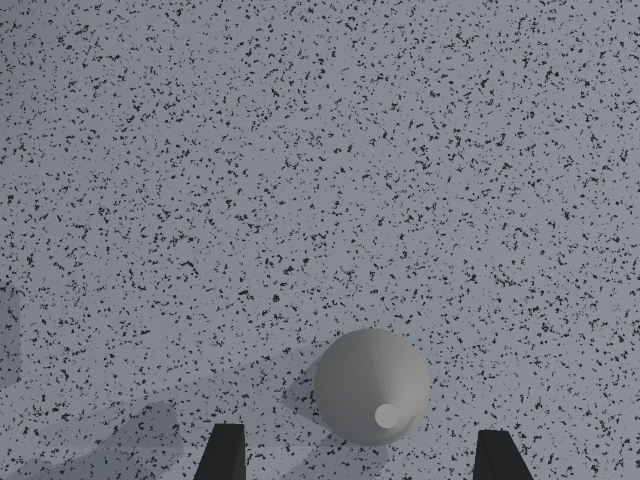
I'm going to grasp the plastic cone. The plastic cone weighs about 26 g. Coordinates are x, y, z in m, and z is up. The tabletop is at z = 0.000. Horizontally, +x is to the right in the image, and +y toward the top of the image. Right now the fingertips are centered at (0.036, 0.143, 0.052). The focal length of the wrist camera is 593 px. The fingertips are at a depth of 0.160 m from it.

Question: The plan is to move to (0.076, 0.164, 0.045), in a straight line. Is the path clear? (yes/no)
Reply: no
